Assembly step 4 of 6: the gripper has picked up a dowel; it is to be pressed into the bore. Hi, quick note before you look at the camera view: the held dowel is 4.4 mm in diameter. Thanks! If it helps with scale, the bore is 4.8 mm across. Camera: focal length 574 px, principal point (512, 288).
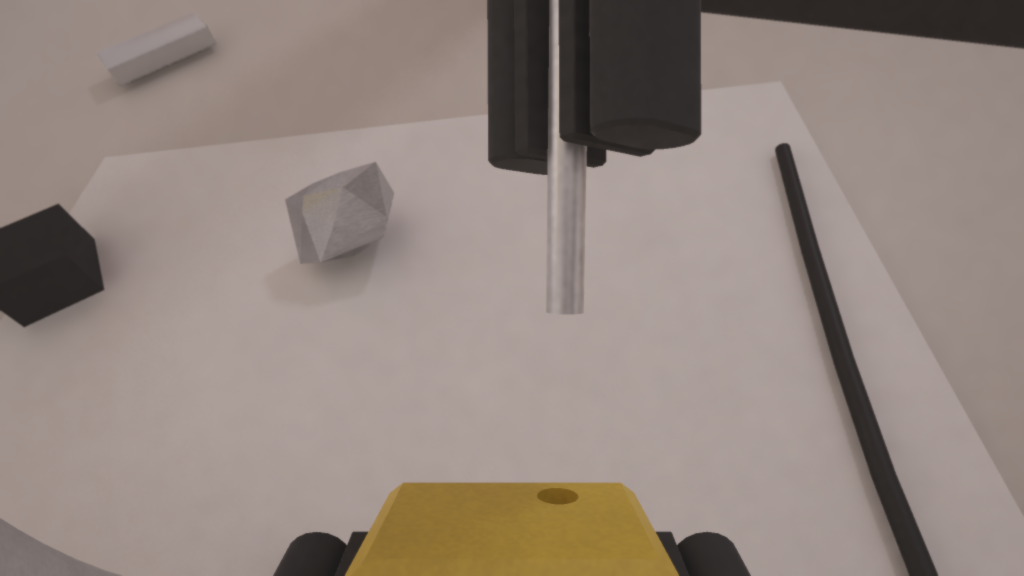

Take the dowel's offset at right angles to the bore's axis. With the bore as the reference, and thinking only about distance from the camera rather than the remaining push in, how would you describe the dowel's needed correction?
Closer to the camera
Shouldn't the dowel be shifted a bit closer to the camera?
Yes
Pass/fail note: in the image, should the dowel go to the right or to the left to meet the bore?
To the left
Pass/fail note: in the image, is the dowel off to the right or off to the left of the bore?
Off to the right
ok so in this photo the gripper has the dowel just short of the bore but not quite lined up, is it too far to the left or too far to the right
too far to the right
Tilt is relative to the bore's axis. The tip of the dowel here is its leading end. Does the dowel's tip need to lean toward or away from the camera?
It needs to lean toward the camera.
